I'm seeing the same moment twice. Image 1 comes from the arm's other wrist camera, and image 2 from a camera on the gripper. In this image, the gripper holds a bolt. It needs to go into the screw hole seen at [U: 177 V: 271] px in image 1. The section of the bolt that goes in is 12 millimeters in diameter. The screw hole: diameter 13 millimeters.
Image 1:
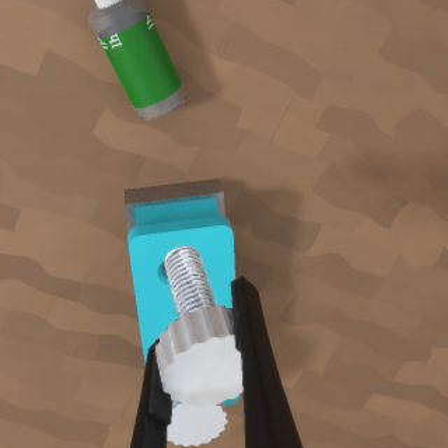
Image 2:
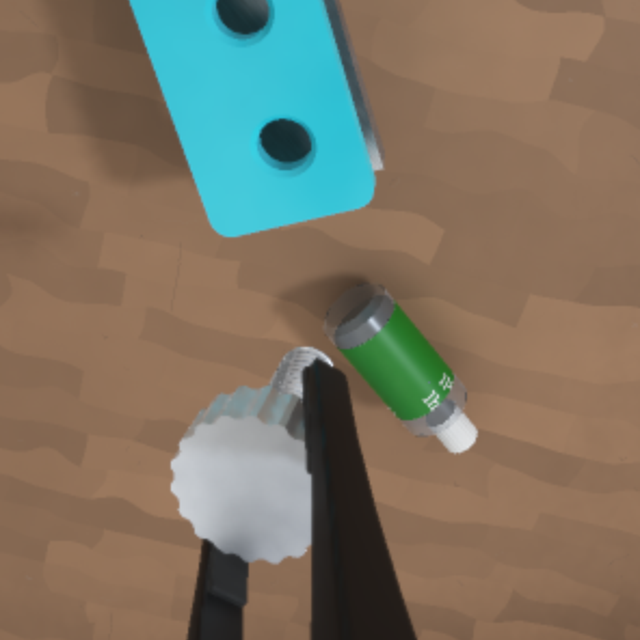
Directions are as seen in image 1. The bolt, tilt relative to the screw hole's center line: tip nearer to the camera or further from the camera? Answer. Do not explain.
Nearer
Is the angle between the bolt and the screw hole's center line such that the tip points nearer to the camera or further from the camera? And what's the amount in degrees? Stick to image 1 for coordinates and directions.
Nearer, 7°
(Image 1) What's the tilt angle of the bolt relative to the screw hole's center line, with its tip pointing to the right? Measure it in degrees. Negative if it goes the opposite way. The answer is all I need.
-5
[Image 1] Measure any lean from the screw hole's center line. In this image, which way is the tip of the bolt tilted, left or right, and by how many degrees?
Left, 5 degrees
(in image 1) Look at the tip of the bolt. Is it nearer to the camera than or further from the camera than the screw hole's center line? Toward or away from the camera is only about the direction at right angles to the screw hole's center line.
Nearer
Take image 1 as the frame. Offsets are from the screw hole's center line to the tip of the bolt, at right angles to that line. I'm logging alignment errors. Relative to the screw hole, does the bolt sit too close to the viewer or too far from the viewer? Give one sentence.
It sits too close to the viewer.
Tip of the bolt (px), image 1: [182, 258]
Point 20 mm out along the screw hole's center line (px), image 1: [182, 304]
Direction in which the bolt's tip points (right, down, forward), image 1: [-0.23, -0.56, 0.80]
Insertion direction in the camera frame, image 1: [-0.14, -0.47, 0.87]
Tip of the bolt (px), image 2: [308, 370]
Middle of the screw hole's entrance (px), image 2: [283, 146]
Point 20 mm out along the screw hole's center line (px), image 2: [271, 178]
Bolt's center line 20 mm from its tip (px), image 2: [284, 419]
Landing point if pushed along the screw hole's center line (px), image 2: [325, 281]
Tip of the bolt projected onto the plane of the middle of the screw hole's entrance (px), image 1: [170, 193]
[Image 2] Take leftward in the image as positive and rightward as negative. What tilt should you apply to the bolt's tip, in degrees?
8°
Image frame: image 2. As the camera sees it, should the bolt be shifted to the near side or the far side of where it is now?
the near side
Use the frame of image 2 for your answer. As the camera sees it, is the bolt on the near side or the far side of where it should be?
the far side
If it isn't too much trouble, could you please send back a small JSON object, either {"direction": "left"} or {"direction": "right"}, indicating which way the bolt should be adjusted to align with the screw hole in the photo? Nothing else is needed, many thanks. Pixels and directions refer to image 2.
{"direction": "left"}
